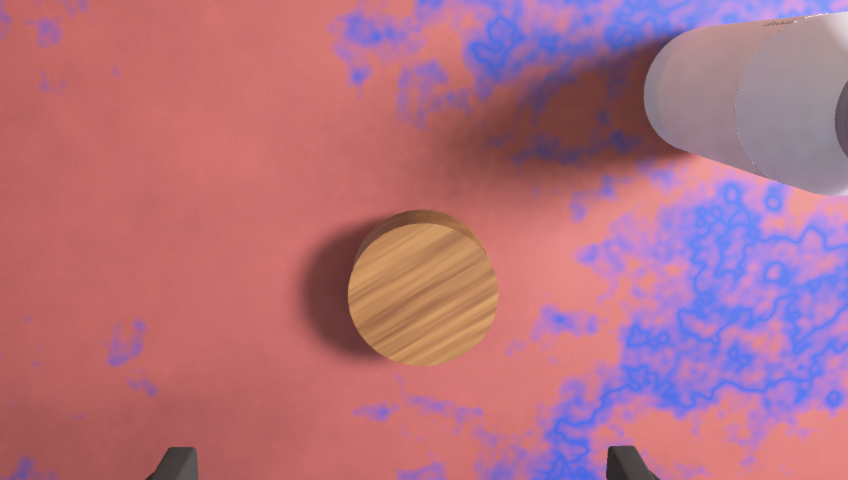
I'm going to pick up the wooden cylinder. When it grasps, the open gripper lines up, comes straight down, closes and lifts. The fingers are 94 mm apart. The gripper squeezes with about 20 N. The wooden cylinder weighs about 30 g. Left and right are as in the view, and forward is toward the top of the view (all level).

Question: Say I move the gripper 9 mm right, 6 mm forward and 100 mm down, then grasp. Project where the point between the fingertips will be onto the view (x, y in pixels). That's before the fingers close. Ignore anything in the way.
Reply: (429, 296)

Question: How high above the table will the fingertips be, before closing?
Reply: 12 mm

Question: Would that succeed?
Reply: Yes
